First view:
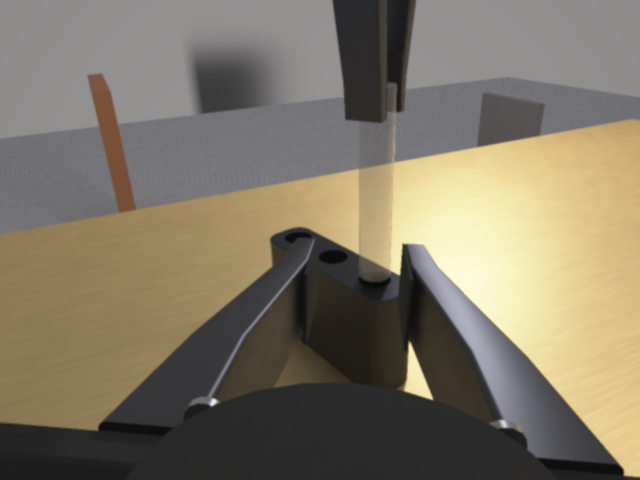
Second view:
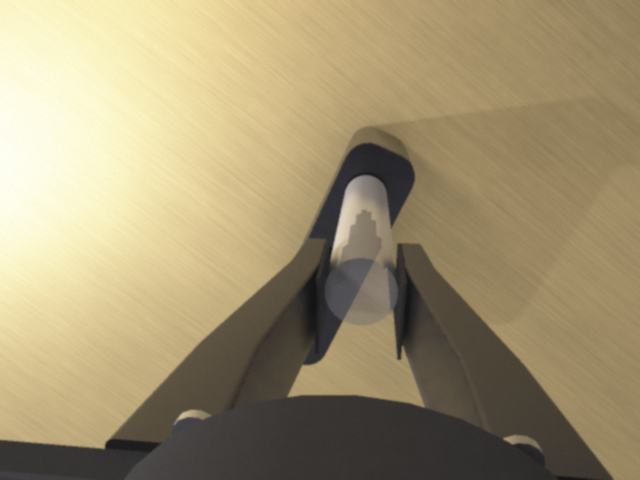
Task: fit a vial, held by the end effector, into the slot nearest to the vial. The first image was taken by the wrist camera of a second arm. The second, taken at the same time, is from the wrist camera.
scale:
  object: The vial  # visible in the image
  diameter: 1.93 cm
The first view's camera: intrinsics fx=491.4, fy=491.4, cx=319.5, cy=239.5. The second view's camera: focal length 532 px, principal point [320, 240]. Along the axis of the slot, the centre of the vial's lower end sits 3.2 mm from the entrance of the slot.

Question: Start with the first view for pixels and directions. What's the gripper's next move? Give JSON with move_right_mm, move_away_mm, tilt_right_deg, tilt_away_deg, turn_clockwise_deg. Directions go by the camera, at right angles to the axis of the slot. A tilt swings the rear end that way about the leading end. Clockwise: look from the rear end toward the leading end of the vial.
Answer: {"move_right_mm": 0.0, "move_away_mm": 0.0, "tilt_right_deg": 0, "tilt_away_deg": 0, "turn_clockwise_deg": 0}
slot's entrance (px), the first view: [374, 279]
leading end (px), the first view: [374, 274]
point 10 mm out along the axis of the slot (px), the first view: [374, 265]
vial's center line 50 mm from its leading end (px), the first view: [375, 199]
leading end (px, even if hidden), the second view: [365, 195]
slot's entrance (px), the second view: [365, 193]
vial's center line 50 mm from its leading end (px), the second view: [364, 225]
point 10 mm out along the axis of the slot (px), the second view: [365, 198]
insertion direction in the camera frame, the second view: [0.09, -0.31, 0.95]
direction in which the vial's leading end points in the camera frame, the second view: [0.09, -0.30, 0.95]
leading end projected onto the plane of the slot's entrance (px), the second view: [365, 193]
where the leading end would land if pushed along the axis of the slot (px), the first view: [374, 279]
